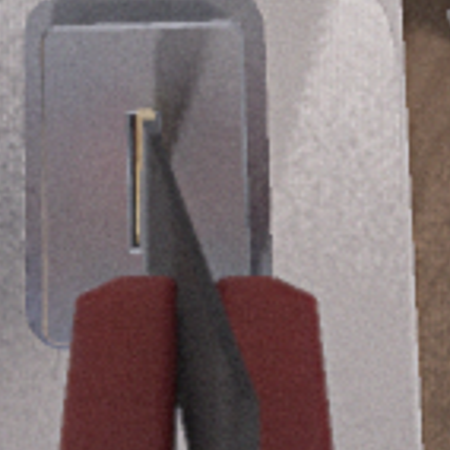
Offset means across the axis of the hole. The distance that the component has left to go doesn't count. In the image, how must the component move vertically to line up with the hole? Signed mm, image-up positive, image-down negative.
-1 mm

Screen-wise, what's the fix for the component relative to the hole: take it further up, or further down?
Take it further down on the screen.

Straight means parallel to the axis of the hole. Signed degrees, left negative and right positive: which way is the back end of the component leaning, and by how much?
+6°

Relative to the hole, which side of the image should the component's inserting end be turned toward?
Right
